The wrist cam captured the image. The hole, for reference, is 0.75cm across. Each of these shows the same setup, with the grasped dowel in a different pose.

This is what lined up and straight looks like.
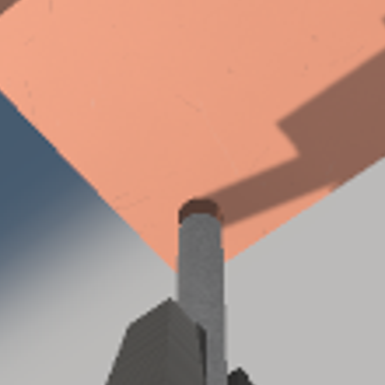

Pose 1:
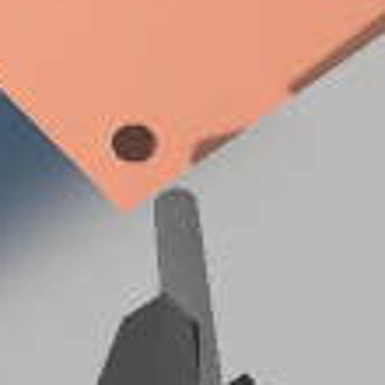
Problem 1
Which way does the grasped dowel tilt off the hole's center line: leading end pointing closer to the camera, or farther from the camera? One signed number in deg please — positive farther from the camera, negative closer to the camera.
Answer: -5

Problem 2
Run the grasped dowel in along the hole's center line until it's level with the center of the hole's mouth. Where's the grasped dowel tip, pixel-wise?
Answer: (175, 170)

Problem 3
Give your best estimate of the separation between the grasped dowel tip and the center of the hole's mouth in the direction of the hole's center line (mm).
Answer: 10.5 mm

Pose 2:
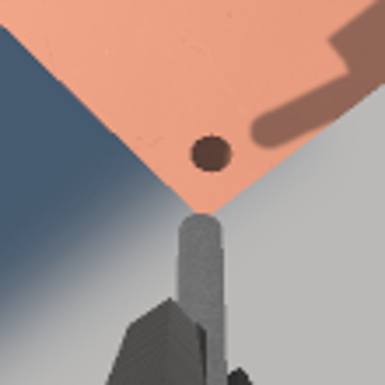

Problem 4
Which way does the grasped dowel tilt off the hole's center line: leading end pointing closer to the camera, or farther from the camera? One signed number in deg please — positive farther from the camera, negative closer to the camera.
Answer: 0

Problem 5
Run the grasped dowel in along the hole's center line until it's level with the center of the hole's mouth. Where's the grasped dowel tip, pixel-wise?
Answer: (200, 163)

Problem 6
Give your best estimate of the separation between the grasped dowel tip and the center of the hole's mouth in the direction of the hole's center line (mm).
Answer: 22.1 mm

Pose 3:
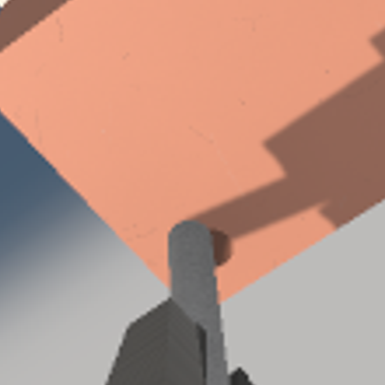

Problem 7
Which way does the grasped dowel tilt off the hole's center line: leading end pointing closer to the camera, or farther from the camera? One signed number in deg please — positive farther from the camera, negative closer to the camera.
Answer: 2

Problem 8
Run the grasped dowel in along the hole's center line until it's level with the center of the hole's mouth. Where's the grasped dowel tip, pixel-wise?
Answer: (189, 238)

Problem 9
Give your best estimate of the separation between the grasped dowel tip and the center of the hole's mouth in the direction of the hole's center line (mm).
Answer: 0.4 mm

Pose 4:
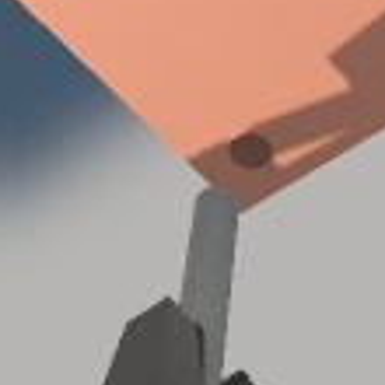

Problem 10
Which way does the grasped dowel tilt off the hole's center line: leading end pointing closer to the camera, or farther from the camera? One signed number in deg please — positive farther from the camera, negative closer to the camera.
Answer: 0

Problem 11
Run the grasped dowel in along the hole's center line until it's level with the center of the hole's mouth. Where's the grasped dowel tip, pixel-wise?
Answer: (223, 155)

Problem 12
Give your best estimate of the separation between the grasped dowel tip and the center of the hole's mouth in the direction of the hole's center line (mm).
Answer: 12.4 mm
